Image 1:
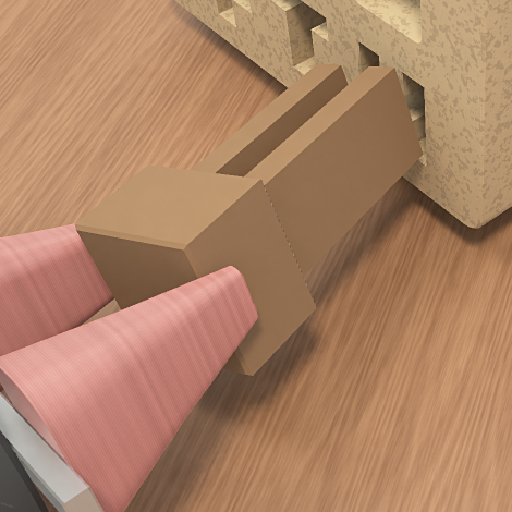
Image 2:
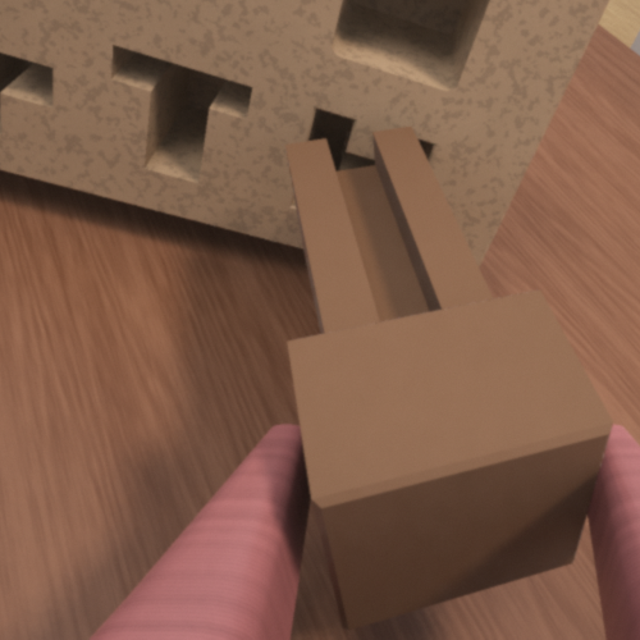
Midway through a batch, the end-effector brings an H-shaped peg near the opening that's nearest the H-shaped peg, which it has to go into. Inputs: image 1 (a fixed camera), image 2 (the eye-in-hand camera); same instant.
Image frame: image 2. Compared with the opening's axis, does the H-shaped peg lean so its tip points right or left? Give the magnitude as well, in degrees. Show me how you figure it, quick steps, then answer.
Tip at (353, 184)
50 mm back along its center line: (399, 327)
If it were straight, that would be at (326, 325)
The difference has a component of 72.9 px right
At about 5.14 px/mm, that's 72.9 / 5.14 = 14.2 mm
Its tail end leans asin(14.2 / 50) = 16° that way, so its tip points left
=> Left, 16°
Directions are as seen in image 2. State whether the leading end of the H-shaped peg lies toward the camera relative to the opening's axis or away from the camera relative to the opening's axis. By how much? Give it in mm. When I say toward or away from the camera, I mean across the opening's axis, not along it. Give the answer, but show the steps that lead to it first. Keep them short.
Image 2: tip at (353, 184), opening at (360, 176)
Image 1: tip at (372, 107), opening at (391, 103)
Let g be the gap along the axis, d the offset away from image 2's camera, and s the offset to the right in image 2
s ≈ -1.3 mm
In image 2 it looks 2.1 mm out along the axis: 0.54 g + 0.84 d + 0.01 s = 2.1
In image 1 it looks 5.6 mm out along the axis: 0.88 g + 0.31 d - 0.36 s = 5.6
Solving: g = 6.4 mm, d = -1.6 mm
=> Toward, 1.6 mm
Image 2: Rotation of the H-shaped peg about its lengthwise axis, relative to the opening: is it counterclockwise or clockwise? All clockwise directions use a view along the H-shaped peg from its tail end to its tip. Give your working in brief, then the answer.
Across its tip, its midline runs from (298, 193) to (407, 175)
Matched to the opening, that would run from (299, 177) to (405, 190)
So it's rolled about 19° counterclockwise
=> Counterclockwise
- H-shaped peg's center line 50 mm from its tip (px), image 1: (271, 200)
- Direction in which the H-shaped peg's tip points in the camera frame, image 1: [0.51, -0.61, 0.61]
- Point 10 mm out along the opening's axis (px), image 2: (356, 198)
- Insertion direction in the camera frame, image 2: [0.00, -0.63, 0.78]
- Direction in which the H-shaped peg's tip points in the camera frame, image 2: [-0.28, -0.64, 0.71]
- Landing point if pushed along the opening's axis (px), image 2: (356, 170)
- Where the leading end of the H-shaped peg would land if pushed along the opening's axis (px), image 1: (388, 97)
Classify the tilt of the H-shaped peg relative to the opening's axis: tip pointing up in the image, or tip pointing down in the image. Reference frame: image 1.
Up
